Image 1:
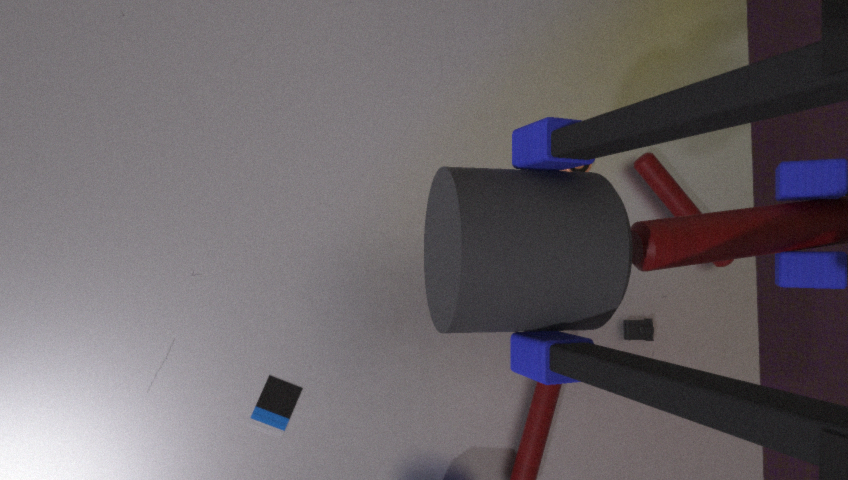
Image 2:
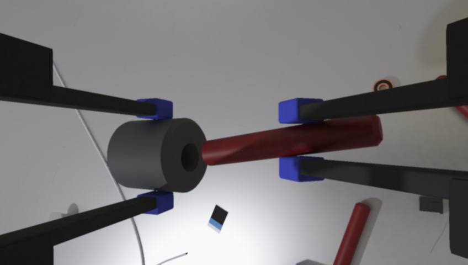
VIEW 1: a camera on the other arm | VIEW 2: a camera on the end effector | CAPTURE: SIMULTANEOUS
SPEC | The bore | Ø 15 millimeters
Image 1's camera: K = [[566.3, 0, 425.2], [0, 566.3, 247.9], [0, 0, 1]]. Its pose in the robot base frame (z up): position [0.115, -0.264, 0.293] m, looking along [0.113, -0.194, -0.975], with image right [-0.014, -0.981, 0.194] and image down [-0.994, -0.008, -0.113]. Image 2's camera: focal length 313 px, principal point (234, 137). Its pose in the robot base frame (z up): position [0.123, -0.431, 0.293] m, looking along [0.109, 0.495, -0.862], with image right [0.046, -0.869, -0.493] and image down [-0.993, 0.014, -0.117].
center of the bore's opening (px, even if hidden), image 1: (592, 256)
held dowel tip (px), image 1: (633, 247)
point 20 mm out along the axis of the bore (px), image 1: (664, 256)
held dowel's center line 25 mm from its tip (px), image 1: (723, 235)
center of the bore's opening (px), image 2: (190, 157)
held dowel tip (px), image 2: (206, 153)
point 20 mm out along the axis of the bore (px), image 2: (223, 158)
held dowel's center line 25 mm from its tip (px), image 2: (250, 147)
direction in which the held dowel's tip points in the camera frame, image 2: [-0.85, 0.14, 0.51]
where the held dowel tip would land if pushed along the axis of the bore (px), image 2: (189, 153)
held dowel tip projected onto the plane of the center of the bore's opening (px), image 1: (594, 247)

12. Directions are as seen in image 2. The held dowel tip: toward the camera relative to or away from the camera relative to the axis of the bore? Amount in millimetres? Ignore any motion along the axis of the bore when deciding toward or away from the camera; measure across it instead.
toward, 1.0 mm

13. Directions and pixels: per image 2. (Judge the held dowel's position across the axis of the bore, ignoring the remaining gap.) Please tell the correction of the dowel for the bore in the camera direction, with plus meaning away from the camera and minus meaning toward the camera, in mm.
+1.0 mm

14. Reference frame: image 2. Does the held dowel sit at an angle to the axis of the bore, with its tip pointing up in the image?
no

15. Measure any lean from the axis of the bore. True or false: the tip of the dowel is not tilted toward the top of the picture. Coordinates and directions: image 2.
True

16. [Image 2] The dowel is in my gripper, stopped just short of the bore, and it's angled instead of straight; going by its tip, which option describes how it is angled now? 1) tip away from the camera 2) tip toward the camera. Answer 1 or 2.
1

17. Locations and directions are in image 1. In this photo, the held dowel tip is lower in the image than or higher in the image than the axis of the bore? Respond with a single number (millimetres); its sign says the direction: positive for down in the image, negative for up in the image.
-2.2

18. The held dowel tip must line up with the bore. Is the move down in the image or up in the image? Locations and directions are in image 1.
down
